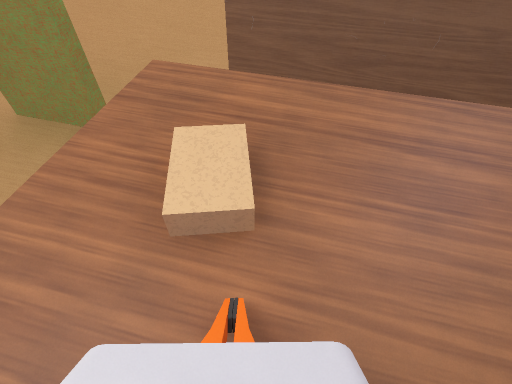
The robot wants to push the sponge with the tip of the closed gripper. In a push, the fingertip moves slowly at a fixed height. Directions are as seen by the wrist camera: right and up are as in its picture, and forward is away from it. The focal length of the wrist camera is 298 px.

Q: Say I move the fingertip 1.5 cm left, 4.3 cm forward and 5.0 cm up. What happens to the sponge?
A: It slides along with almost no turn.

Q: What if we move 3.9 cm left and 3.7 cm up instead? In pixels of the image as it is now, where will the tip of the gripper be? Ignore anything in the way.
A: [166, 241]

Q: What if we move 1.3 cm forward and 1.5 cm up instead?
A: [236, 272]
